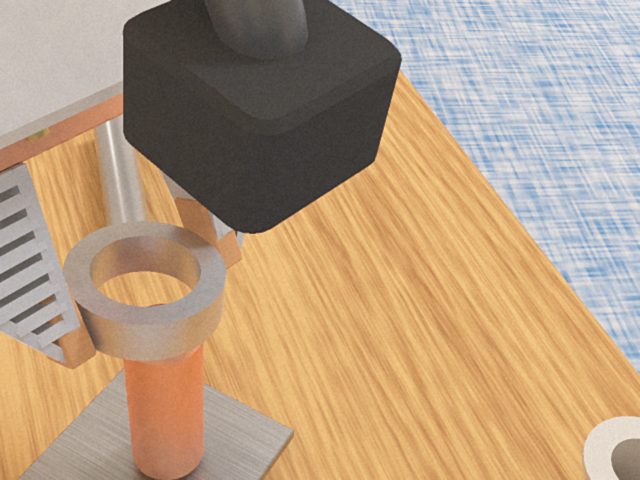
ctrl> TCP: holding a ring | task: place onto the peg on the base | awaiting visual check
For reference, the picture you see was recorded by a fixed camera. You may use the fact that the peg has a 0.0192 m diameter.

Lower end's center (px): (144, 305)
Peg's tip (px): (162, 327)
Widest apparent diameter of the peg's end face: 66 px
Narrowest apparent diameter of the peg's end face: 49 px
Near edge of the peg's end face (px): (163, 353)
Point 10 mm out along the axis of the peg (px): (160, 298)
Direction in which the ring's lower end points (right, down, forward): [-0.14, 0.79, 0.60]
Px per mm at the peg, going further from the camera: 3.2
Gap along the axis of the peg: 0.003 m
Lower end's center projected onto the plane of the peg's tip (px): (145, 315)
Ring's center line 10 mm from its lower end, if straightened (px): (142, 275)

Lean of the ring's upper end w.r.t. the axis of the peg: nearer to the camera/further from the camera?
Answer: Further

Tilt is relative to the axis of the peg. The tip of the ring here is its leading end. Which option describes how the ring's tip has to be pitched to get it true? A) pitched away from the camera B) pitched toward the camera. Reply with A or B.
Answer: A

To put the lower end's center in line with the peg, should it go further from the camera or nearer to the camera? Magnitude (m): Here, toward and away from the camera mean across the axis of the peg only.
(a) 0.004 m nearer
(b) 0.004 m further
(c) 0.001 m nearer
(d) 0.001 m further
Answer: a

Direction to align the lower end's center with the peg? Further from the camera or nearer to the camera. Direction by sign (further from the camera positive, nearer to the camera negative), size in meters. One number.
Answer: -0.004

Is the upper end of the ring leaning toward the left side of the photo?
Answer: No

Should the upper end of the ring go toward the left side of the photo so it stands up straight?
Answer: Yes
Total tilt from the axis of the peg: 6.6°
